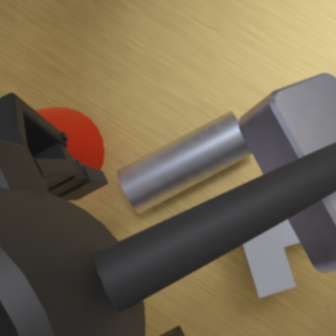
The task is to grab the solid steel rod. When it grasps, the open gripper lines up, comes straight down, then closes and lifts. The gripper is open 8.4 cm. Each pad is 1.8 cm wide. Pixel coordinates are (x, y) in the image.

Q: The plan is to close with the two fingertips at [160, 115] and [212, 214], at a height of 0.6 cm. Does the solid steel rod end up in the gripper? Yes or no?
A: Yes
